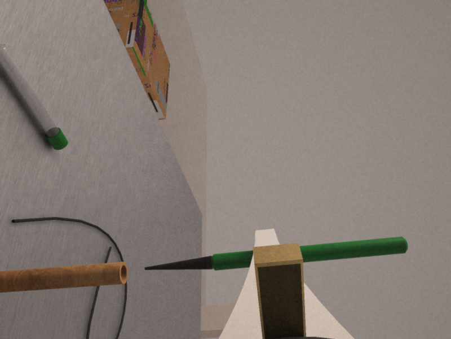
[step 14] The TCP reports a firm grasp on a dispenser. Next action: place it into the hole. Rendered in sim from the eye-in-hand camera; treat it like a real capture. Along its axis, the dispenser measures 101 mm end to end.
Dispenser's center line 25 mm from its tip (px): [207, 262]
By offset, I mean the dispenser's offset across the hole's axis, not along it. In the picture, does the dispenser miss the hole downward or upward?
It misses upward in the picture.
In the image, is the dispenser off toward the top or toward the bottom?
Top
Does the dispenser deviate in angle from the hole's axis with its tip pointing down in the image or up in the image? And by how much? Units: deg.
1° down
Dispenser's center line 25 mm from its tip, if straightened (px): [206, 264]
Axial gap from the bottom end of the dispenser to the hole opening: 11.2 mm
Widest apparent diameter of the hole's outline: 16 px
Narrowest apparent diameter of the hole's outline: 6 px
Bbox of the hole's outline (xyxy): [120, 265, 126, 280]
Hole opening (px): [123, 272]
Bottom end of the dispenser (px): [144, 268]
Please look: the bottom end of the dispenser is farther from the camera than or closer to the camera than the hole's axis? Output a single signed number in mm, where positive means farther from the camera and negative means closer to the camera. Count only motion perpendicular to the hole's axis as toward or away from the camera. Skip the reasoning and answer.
-6.1
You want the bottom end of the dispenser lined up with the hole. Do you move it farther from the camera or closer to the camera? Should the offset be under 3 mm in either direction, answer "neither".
Farther
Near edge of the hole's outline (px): [120, 273]
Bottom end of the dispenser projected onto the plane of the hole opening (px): [117, 270]
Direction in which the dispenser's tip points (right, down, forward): [-0.99, 0.10, 0.06]
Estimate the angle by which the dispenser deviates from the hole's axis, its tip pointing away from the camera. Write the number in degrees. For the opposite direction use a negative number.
-4
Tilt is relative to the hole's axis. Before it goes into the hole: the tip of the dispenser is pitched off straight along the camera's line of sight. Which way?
Toward the lens
